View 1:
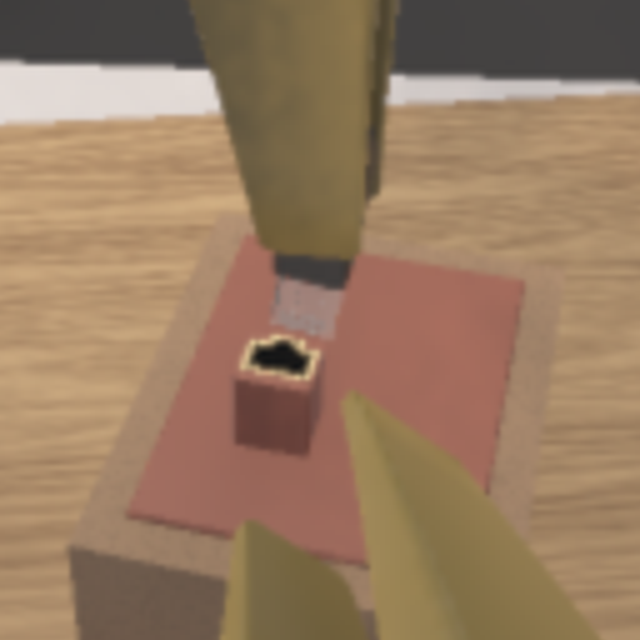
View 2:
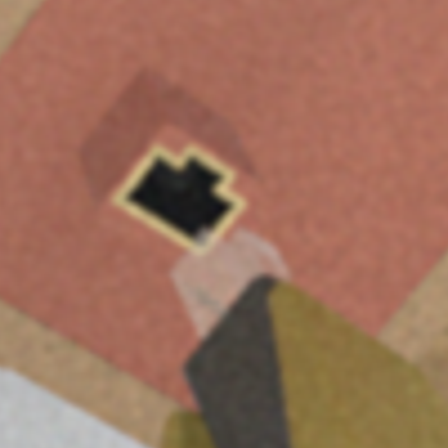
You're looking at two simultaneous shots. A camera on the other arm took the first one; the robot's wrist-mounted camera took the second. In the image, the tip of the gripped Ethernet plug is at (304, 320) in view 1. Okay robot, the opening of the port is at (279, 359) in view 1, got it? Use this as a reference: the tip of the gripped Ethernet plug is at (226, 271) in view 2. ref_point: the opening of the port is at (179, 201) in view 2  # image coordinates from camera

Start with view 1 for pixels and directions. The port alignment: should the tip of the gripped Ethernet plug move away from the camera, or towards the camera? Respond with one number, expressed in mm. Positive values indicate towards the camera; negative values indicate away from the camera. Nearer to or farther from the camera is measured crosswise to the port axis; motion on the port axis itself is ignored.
-2
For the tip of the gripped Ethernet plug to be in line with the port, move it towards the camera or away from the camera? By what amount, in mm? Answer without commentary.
Away, 2 mm
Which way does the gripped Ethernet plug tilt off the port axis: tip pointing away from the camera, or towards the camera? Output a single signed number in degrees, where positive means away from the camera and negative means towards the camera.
1
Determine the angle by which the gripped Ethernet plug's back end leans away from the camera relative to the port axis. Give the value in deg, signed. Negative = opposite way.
-1
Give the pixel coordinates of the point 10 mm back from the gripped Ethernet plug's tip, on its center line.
(311, 280)
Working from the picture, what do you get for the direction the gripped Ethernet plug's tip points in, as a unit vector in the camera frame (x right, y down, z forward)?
[-0.11, 0.76, 0.64]
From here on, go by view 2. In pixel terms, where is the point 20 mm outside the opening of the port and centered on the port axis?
(210, 282)
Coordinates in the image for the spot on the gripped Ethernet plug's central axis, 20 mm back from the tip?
(278, 371)
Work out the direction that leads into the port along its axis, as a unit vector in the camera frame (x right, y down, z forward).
[-0.16, -0.37, 0.91]
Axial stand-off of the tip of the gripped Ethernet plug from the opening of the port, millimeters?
12 mm
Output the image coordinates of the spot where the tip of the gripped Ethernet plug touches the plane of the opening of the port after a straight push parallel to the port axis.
(207, 224)
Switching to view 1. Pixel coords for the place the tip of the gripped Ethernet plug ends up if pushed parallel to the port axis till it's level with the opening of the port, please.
(302, 366)
